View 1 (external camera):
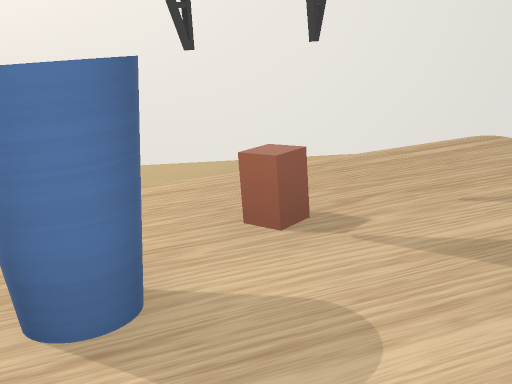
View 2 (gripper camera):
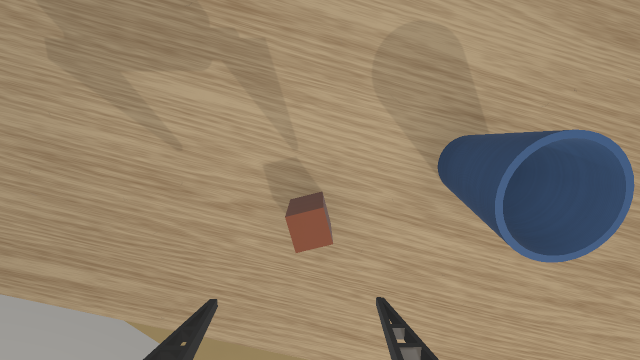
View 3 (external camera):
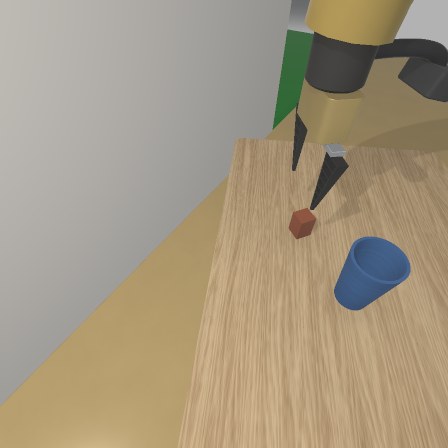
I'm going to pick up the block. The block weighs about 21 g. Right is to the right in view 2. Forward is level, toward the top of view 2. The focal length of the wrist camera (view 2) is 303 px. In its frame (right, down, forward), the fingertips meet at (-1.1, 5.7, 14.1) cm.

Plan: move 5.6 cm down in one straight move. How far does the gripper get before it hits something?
All the way
